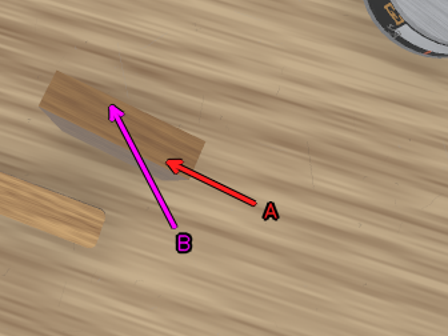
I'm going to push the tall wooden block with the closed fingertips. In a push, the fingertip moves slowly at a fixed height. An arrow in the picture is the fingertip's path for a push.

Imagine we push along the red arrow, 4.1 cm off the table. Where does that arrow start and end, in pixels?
From (253, 203) to (169, 162)

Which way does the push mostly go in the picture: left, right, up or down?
left

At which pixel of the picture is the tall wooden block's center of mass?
(119, 135)

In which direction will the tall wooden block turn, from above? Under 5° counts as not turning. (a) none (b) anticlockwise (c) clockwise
a
